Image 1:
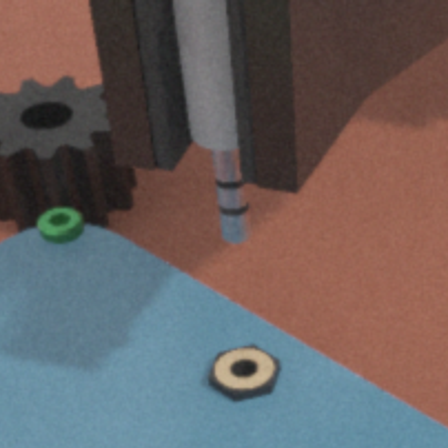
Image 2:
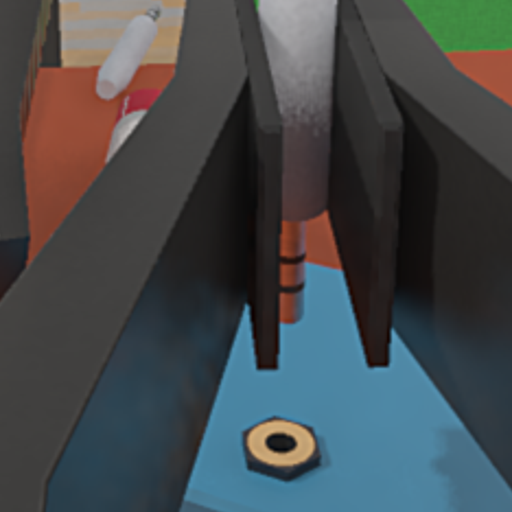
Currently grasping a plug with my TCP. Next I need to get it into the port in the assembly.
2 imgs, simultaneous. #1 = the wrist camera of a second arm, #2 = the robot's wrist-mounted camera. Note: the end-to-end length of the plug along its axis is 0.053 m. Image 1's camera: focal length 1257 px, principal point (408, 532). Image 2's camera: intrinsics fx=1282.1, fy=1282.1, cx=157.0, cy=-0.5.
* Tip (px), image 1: (237, 237)
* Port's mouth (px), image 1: (244, 368)
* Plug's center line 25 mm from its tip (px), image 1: (214, 35)
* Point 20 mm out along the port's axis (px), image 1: (228, 239)
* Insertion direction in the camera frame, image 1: [-0.01, 0.65, 0.76]
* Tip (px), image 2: (287, 318)
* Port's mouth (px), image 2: (280, 443)
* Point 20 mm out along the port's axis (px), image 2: (285, 292)
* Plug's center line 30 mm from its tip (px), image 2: (295, 60)
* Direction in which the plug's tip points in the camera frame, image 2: [0.01, 0.94, 0.35]
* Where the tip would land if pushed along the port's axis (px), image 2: (282, 458)
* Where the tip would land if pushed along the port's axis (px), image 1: (250, 355)

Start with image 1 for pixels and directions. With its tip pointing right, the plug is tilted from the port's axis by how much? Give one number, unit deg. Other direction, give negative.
0

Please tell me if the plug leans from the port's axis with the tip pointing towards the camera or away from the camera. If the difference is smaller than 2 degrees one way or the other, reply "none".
none

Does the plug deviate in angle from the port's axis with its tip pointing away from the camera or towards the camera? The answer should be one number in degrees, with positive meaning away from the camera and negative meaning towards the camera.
0

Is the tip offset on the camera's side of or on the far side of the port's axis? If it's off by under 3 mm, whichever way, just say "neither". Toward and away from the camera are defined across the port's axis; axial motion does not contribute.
neither
